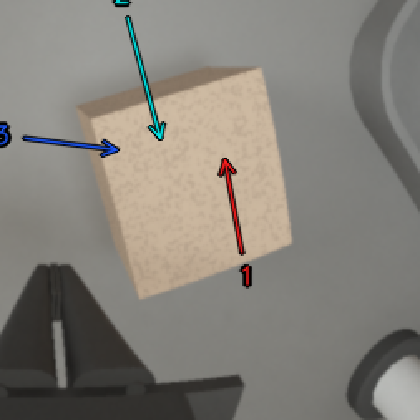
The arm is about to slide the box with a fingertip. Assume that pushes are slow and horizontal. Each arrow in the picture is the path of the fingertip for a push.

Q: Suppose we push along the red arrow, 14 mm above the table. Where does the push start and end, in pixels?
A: From (241, 252) to (225, 160)

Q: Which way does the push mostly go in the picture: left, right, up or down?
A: up

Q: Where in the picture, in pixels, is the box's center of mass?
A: (179, 170)

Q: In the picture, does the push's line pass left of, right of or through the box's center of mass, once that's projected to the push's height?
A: Right of it

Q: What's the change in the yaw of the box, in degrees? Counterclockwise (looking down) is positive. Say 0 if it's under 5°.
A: 23
